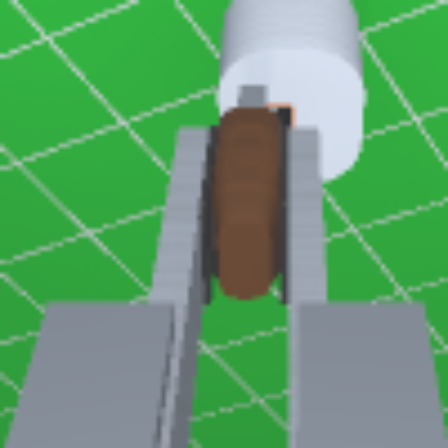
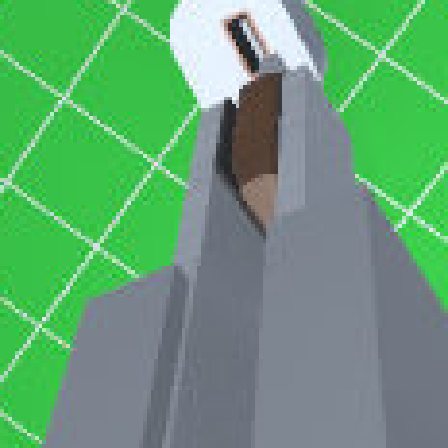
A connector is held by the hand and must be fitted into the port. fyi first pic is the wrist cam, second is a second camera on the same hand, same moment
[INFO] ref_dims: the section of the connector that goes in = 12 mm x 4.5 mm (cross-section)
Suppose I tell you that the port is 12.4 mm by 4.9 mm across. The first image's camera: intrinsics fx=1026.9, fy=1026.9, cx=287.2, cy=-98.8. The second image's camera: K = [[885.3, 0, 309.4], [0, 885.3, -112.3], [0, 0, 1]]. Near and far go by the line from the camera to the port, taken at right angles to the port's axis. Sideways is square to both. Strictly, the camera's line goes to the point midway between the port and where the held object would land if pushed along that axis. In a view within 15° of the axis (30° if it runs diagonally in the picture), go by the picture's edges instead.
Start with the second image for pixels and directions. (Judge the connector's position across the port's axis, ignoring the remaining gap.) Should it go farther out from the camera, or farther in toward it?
Farther in toward the camera, 1.8 mm.
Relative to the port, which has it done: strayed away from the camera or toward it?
away
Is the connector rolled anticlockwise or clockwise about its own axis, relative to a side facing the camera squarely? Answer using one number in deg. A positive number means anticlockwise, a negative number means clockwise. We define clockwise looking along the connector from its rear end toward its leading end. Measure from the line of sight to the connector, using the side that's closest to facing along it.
+31.4
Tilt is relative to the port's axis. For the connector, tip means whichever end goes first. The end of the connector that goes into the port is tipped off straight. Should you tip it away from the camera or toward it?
away
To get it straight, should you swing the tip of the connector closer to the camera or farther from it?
farther
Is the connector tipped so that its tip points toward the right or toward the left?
Its tip points toward the left.
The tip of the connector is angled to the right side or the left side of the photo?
It is angled to the left side.
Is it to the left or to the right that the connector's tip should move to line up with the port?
Left
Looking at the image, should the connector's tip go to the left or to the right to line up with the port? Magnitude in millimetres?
Left, 9.2 mm
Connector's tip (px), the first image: (252,113)
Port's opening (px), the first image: (276,130)
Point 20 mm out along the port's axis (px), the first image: (275,222)
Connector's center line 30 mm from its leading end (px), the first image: (246,226)
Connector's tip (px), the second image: (282,78)
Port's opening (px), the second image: (248,44)
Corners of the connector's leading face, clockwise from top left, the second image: (257,60), (277,51), (305,96), (286,104)
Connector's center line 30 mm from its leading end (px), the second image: (277,176)
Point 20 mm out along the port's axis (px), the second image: (228,78)
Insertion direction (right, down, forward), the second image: [0.12, -0.14, 0.98]
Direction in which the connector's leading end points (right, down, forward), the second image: [0.00, -0.36, 0.93]
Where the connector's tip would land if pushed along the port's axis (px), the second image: (284,72)
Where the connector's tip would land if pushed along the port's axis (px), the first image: (253,97)
